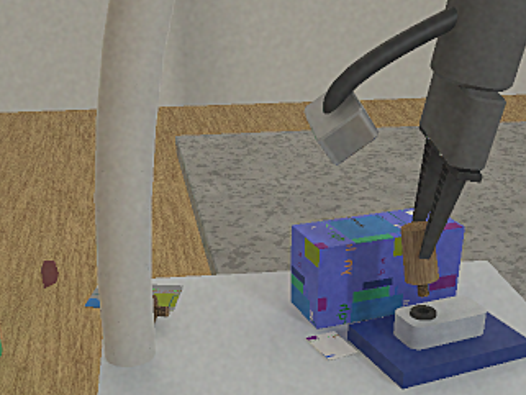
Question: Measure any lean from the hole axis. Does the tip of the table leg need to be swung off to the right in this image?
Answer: No.
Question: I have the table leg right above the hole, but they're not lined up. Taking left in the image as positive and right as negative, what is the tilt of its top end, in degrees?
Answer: 11°
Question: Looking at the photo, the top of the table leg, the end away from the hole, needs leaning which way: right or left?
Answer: right
